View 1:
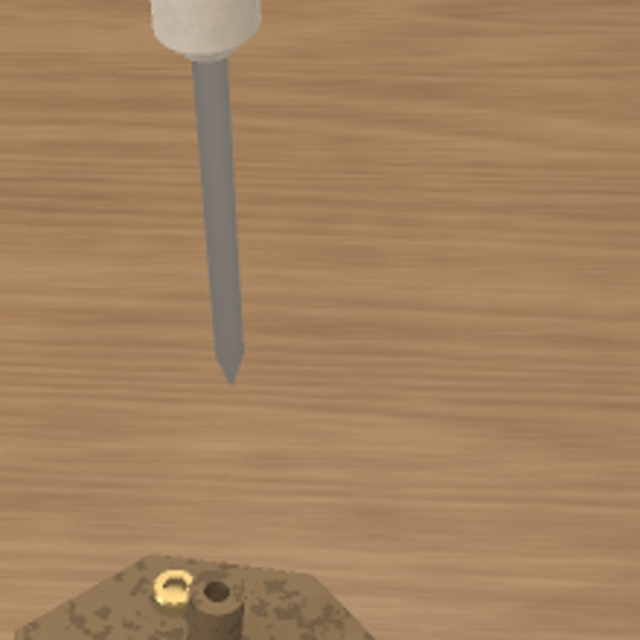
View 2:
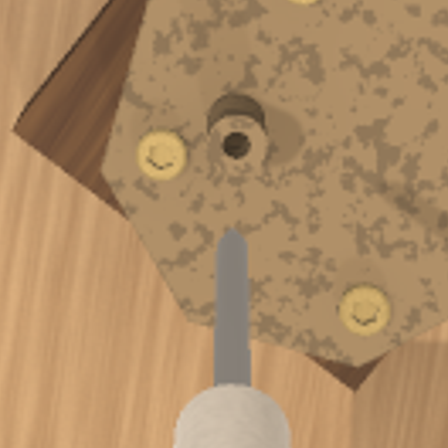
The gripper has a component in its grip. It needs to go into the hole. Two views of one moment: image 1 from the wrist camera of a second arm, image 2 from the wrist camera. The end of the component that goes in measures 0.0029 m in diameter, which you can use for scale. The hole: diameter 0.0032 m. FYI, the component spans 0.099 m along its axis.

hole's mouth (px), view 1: (217, 591)
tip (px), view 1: (231, 384)
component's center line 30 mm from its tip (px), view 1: (213, 126)
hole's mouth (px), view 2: (236, 145)
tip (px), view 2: (232, 230)
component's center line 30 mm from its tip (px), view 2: (232, 377)
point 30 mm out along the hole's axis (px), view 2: (237, 219)
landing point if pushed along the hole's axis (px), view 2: (231, 143)
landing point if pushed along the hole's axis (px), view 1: (218, 587)
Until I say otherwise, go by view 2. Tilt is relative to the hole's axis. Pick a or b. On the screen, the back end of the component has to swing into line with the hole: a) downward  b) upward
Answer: b
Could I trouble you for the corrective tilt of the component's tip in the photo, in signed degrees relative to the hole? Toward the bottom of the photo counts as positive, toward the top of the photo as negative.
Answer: +5°
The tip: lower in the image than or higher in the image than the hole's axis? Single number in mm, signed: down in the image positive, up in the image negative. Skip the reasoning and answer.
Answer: -0.3
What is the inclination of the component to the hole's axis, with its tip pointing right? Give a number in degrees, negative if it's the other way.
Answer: 0
